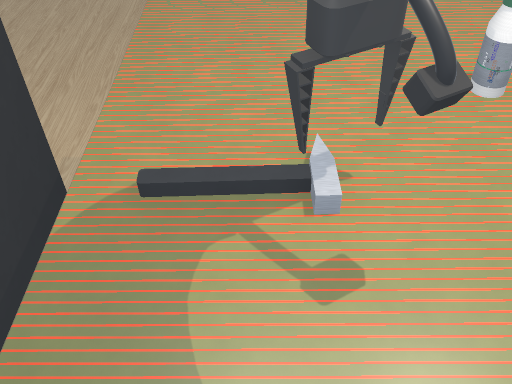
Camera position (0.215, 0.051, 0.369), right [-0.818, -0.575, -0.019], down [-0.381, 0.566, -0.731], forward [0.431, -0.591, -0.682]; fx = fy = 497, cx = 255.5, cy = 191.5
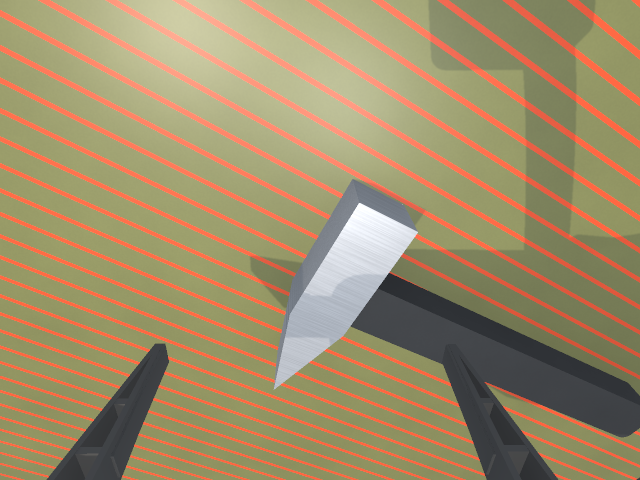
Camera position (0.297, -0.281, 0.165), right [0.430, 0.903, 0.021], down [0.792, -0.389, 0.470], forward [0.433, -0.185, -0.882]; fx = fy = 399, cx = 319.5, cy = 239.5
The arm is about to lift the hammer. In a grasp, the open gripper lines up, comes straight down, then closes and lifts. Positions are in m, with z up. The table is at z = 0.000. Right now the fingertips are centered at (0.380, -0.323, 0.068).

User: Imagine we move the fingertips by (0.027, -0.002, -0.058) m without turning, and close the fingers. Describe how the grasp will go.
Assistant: A finger hits the hammer on the way in.
